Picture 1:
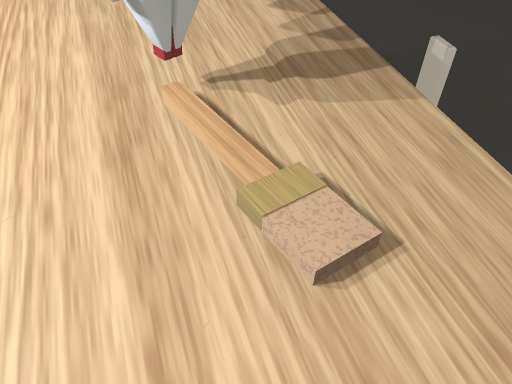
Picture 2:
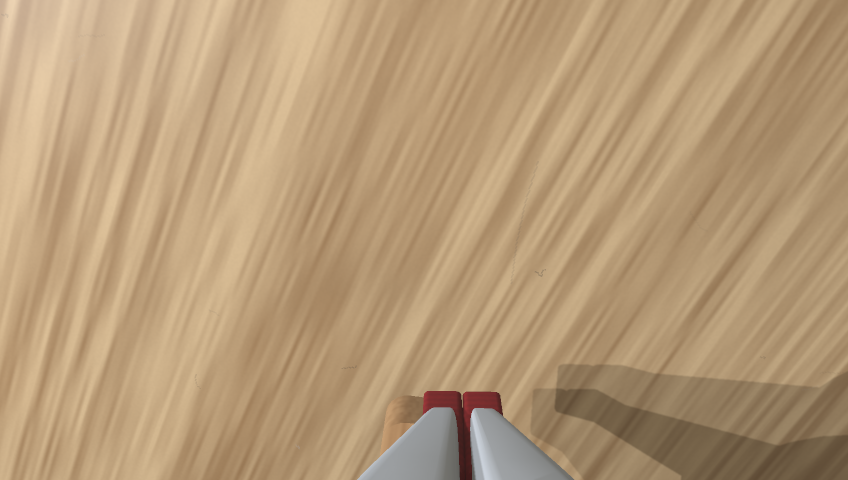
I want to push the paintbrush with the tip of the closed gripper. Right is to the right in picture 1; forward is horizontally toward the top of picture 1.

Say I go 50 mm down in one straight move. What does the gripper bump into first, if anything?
The table
